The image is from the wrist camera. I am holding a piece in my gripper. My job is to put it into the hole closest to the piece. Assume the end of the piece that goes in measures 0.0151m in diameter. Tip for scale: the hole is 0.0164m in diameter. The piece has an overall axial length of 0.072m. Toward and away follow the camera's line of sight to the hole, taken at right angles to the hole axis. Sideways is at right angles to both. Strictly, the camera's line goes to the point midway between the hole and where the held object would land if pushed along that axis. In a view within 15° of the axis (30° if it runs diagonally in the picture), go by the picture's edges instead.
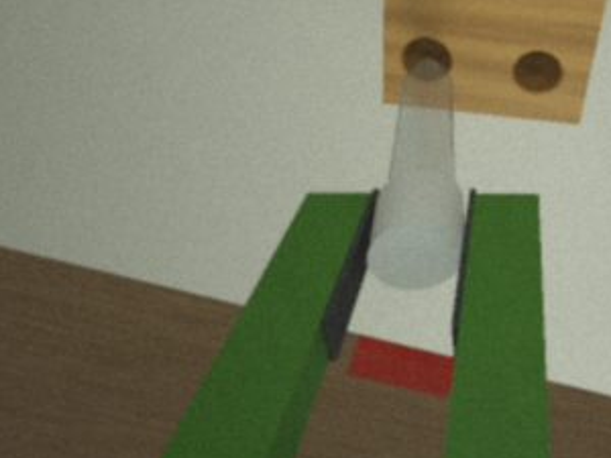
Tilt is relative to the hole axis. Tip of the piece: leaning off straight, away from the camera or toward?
Away

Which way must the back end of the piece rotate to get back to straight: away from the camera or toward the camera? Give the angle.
Away from the camera, 4°

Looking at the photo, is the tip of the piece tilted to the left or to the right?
To the left.

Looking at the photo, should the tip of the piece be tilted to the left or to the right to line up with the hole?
To the right.

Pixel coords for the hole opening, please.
(426, 60)

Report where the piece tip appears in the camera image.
(429, 62)

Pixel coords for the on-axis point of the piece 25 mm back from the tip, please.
(426, 108)

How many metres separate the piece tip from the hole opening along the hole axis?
0.000 m

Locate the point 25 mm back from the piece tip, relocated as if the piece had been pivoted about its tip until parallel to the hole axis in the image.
(412, 109)

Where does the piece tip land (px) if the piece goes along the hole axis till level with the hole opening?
(429, 62)
